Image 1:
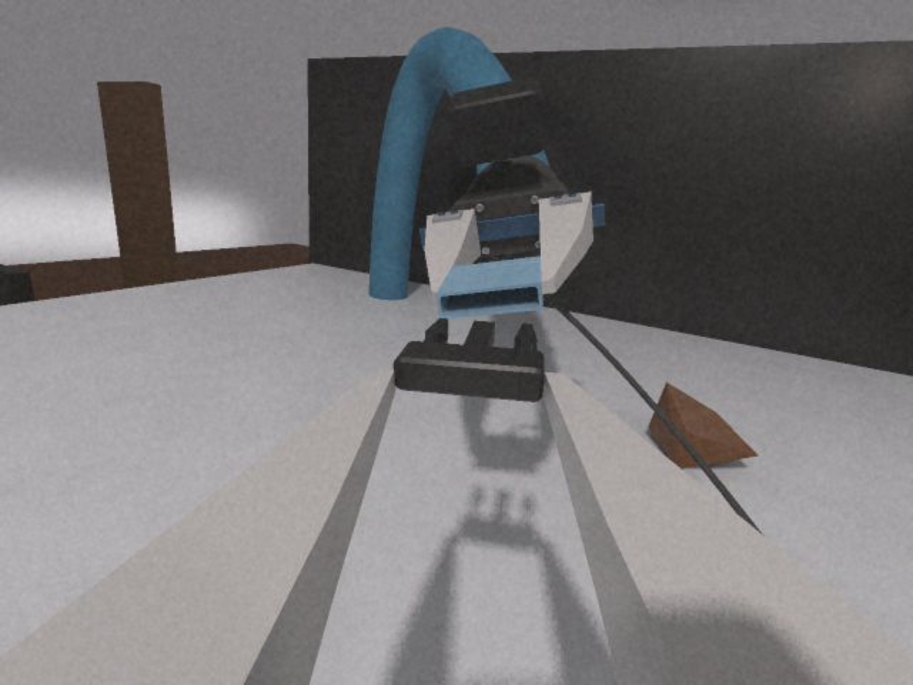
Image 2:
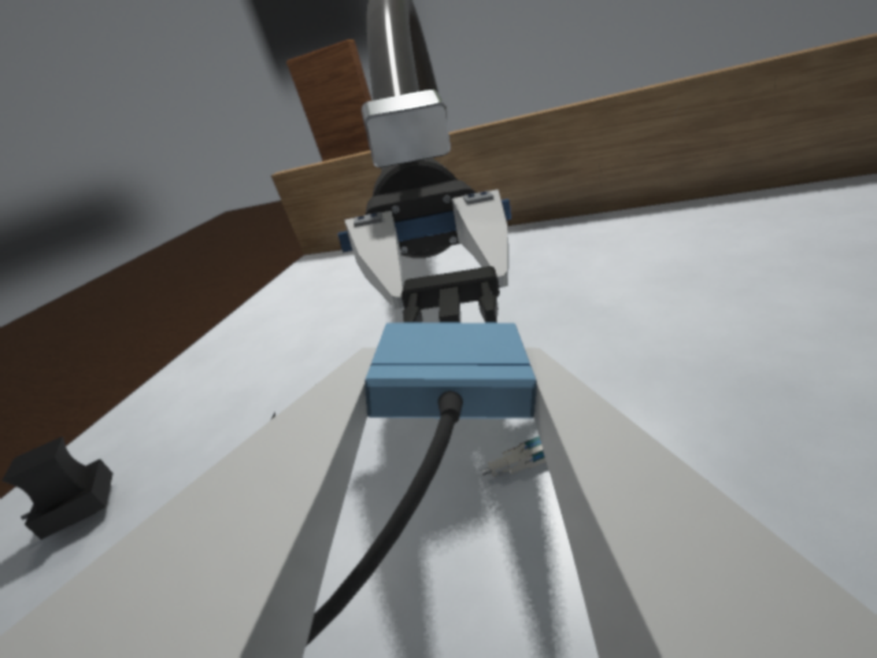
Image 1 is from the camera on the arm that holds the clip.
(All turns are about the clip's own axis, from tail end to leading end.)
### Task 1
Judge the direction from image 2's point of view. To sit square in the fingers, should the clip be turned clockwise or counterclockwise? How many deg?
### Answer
0 deg
